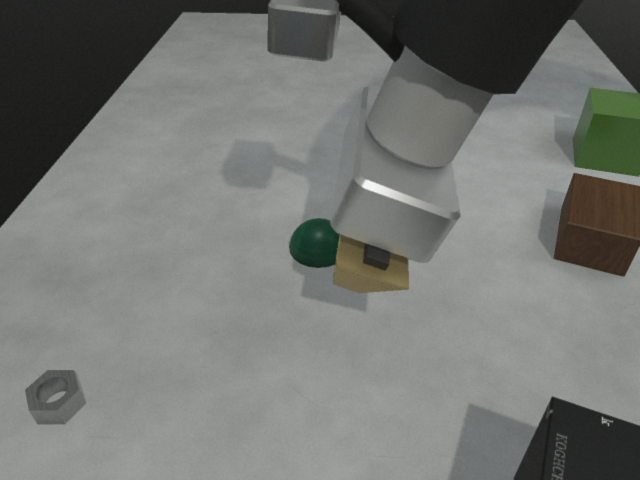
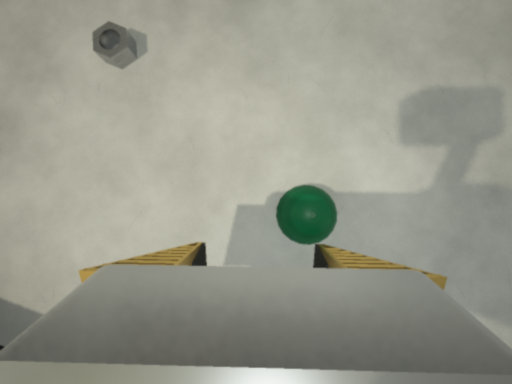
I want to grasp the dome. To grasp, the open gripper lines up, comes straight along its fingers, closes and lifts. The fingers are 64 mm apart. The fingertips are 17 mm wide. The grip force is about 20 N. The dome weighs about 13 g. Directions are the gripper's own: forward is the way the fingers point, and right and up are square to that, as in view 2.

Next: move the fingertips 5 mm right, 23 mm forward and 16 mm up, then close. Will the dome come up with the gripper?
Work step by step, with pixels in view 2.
Open fingertips: (220, 215) and (314, 216)
Their height above the table: 14 mm
Way in: a finger hits the dome at (317, 226).
Answer: No.

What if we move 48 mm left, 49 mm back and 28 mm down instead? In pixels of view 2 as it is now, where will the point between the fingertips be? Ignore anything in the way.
(142, 377)

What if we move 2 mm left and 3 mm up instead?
(257, 251)

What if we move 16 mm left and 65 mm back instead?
(205, 372)

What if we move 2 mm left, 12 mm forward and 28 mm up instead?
(256, 205)
